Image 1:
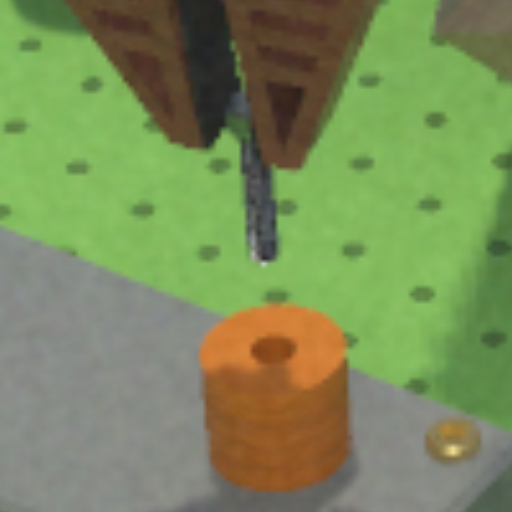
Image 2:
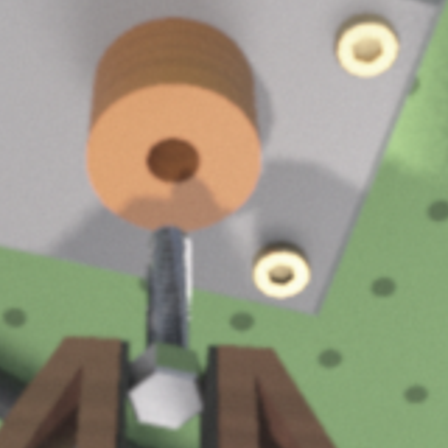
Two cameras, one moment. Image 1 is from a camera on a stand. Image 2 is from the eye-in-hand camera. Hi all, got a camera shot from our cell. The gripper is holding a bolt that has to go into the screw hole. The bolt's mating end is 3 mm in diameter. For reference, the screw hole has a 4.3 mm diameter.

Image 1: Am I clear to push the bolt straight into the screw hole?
Yes. It's lined up and straight, so guide it straight in.
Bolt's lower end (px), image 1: (263, 255)
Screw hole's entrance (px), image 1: (273, 349)
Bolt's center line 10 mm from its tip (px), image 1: (257, 168)
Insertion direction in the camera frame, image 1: [0.02, 0.88, 0.47]
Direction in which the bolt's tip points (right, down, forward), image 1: [0.03, 0.89, 0.46]
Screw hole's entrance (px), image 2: (173, 160)
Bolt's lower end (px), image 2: (168, 240)
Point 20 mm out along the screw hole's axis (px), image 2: (172, 318)
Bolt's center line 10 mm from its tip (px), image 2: (167, 326)
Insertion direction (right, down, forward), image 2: [0.04, -0.54, 0.84]
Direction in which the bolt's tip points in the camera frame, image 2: [0.04, -0.53, 0.84]
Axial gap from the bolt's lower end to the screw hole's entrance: 11.0 mm
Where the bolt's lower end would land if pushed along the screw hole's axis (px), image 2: (169, 160)
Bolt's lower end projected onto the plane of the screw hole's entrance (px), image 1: (270, 349)
